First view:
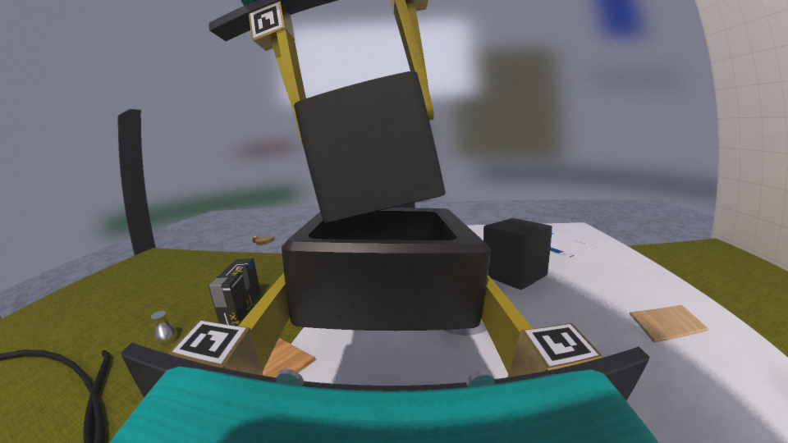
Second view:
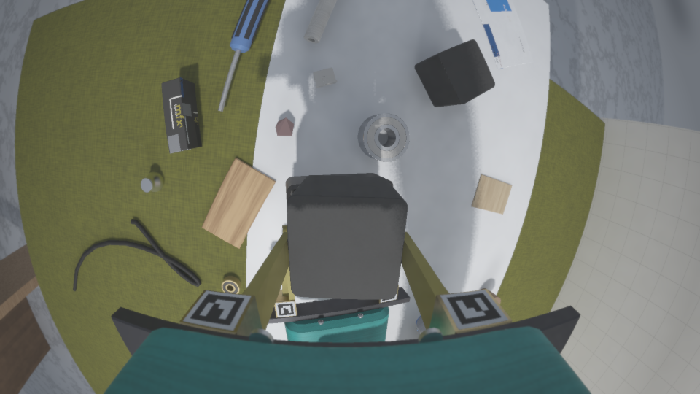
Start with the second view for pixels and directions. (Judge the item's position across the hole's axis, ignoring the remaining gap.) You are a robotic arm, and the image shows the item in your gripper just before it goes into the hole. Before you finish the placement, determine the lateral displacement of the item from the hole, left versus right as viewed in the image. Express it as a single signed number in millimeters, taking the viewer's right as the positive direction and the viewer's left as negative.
+1.0 mm
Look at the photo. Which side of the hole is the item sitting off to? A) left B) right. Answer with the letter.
B
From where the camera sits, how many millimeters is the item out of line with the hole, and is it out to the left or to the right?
1.0 mm, to the right
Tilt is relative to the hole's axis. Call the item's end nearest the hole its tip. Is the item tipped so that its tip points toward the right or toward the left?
Its tip points toward the right.
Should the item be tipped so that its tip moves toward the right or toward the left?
Its tip should move toward the left.
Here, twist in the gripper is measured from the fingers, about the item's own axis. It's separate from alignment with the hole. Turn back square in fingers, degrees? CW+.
-2°
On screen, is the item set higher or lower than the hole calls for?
higher
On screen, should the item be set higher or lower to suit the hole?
lower
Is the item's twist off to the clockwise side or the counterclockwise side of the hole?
clockwise
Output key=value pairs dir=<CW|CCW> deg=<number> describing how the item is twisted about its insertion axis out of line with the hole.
dir=CW deg=2
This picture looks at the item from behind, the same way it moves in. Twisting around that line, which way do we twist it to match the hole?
Counterclockwise.
